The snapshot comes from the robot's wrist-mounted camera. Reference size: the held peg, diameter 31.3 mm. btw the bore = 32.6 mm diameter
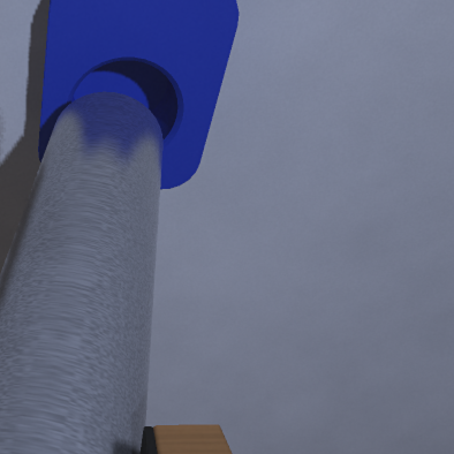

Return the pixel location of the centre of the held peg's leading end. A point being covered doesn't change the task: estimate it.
(106, 143)

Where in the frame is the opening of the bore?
(124, 114)

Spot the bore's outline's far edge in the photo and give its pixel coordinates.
(128, 159)

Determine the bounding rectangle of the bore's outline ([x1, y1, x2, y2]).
[70, 62, 178, 160]

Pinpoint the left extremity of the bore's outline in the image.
(71, 121)

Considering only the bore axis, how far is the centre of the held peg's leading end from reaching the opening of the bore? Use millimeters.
16 mm

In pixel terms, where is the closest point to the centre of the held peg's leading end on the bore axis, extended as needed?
(127, 140)

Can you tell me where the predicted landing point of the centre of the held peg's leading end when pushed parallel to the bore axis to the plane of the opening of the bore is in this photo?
(104, 117)

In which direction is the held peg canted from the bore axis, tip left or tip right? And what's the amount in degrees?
Right, 8.4°

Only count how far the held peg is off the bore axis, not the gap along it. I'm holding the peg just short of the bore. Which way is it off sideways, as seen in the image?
Left.

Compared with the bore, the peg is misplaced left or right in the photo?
Left

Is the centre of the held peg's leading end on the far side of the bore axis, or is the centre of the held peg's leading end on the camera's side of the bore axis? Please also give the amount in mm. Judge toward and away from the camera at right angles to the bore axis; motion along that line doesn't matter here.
0 mm
